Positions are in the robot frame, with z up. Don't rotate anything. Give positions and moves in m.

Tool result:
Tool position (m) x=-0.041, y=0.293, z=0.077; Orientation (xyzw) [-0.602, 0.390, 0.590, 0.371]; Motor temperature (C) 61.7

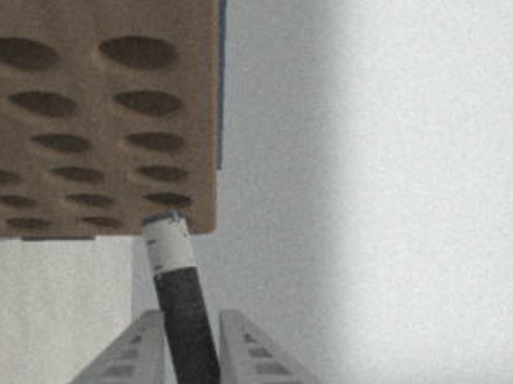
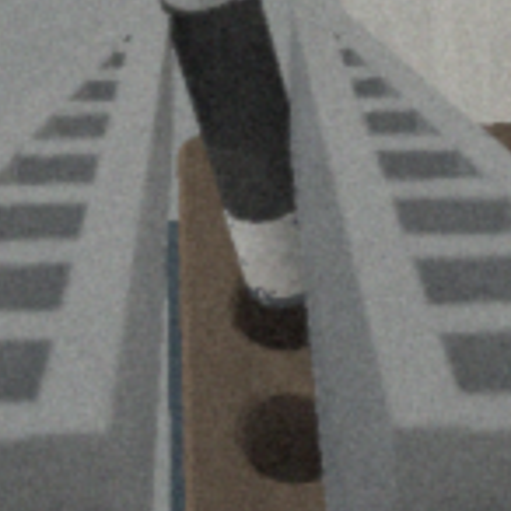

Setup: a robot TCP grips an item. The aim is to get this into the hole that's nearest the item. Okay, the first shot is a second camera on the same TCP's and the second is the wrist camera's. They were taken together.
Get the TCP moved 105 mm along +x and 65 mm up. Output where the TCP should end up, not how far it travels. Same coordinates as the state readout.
x=0.064, y=0.293, z=0.142
